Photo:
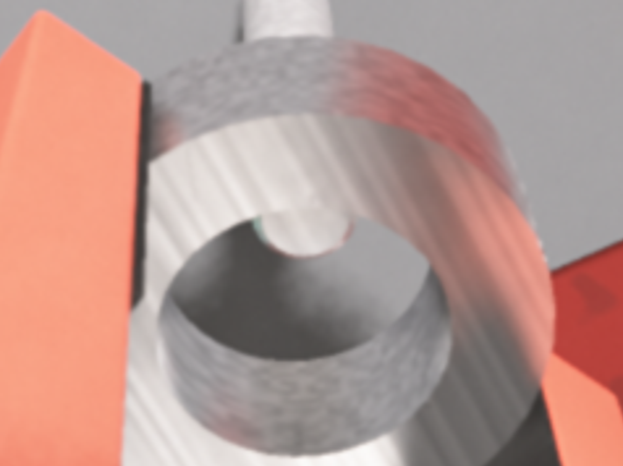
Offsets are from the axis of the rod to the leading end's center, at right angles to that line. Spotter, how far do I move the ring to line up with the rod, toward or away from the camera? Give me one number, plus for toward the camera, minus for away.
+1.0 mm

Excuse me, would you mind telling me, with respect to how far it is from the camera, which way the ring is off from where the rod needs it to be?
Too far from the camera

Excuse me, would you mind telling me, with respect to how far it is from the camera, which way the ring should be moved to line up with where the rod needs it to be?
Nearer the camera

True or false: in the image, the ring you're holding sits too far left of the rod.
True
